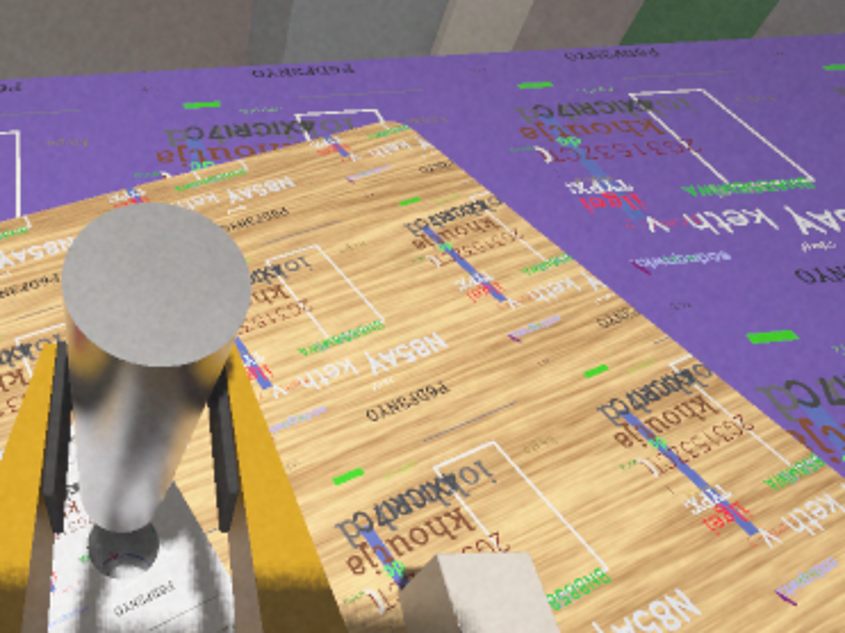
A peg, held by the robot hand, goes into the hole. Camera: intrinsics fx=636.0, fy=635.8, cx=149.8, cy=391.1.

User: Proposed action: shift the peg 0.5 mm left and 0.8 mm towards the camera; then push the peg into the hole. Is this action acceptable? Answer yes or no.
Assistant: No. That move goes the wrong way. Tilt the peg's rear end 3° left and 15° away from the camera, pivoting on its tip. Move the peg 0.5 mm left and 0.8 mm away from the camera. Then guide it straight in.
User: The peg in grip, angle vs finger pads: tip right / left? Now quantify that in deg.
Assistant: Left, 4°
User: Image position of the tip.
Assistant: (121, 490)
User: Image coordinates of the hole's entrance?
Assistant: (123, 544)
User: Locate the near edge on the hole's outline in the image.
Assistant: (125, 579)
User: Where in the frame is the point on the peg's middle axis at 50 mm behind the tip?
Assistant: (130, 436)
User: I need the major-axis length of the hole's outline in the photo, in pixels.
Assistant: 72 px
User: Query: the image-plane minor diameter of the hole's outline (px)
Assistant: 68 px
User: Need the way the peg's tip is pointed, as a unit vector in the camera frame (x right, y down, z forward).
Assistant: [-0.08, 0.38, 0.92]
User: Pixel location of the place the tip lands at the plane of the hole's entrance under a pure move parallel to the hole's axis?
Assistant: (124, 546)
